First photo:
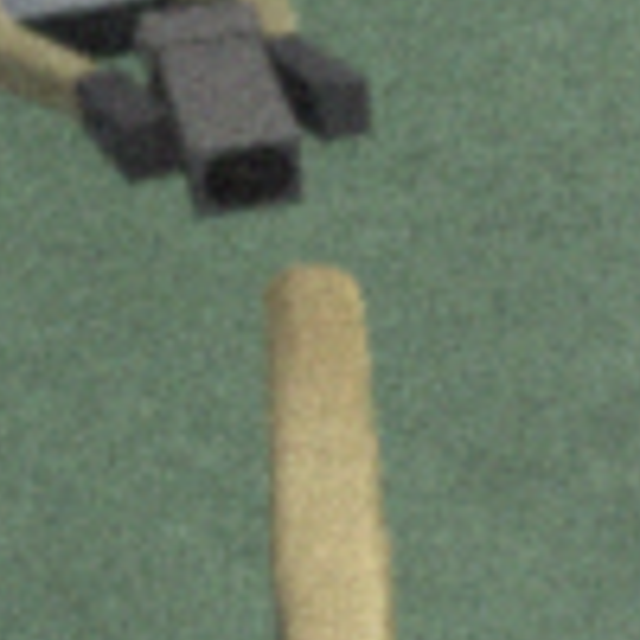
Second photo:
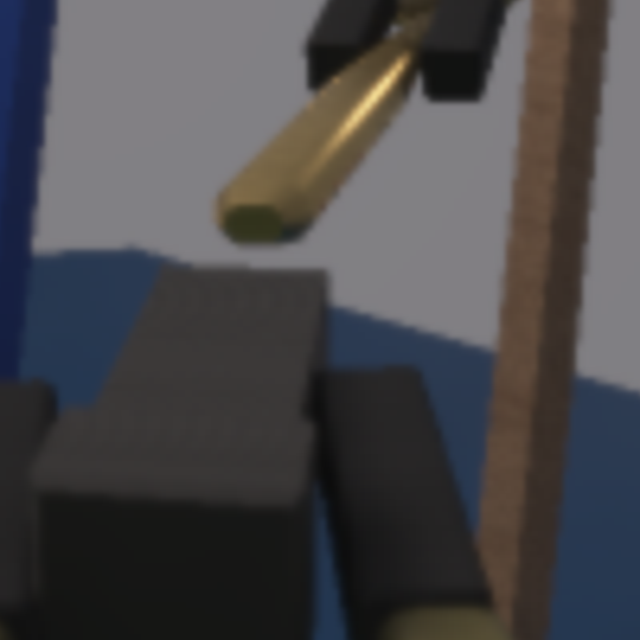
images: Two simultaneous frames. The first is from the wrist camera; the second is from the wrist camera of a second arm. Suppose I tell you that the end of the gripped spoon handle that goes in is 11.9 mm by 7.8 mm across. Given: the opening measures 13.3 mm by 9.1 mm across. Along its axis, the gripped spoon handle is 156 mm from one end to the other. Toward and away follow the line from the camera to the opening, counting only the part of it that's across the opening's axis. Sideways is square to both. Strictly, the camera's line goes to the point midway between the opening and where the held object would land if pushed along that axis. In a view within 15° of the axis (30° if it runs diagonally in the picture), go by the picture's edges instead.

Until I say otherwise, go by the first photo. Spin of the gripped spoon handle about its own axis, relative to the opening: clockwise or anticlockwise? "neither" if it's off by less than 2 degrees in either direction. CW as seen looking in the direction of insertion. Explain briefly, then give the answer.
Across its leading end, its midline runs from [281, 279] to [338, 282]
Matched to the opening, that would run from [281, 282] to [338, 278]
So it's rolled about 9° clockwise
Answer: clockwise
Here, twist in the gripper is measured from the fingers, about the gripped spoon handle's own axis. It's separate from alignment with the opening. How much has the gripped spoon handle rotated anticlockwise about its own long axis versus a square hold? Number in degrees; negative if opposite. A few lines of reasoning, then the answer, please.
Across its leading end, its midline runs from [281, 279] to [338, 282]
Square in the fingers, that would run from [281, 282] to [338, 278]
So it's rolled about 9° clockwise
Answer: -9
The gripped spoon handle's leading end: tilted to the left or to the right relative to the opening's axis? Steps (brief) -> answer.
Leading end at [310, 280]
50 mm back along its center line: [328, 538]
If it were straight, that would be at [411, 533]
The difference has a component of 79.1 px to the left
At about 9.98 px/mm, that's 79.1 / 9.98 = 7.9 mm
Its back end leans asin(7.9 / 50) = 9° that way, so its leading end points to the right
Answer: right
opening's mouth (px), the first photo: [248, 177]
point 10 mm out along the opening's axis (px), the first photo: [261, 211]
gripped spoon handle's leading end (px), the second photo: [252, 224]
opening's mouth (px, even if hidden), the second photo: [246, 323]
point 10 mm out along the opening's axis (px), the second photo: [257, 287]
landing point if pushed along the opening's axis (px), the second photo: [218, 321]
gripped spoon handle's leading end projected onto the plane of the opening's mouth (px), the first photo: [267, 174]
